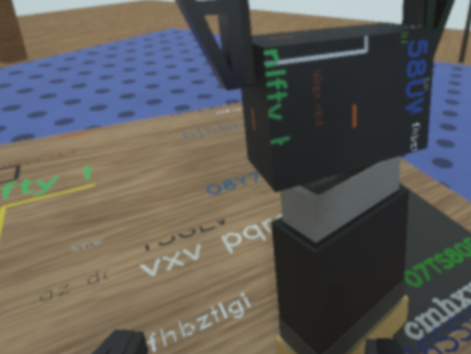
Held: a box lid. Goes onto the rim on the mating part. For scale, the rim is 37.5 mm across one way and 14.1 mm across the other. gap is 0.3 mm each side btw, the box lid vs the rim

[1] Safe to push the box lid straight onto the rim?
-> No. Twist the box lid 15.6° counterclockwise, as seen from its rear end. Move the box lid 1.2 mm right and 16.9 mm away from the camera. Then push it straight on.
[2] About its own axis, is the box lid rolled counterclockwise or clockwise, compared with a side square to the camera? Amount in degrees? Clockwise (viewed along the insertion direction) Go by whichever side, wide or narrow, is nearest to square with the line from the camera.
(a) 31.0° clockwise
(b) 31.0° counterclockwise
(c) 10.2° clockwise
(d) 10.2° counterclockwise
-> b
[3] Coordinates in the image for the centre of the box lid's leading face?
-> [338, 154]
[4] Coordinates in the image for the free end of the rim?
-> [343, 166]
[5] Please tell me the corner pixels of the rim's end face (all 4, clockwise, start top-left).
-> [279, 181], [365, 141], [400, 153], [314, 200]
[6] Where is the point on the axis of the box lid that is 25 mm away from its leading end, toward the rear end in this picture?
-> [337, 52]
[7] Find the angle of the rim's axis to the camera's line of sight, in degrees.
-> 62.8°
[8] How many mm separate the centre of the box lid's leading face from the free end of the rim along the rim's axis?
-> 11.9 mm
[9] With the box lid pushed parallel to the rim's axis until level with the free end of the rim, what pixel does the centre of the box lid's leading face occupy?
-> [339, 196]
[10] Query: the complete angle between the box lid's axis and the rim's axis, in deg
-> 0.4°
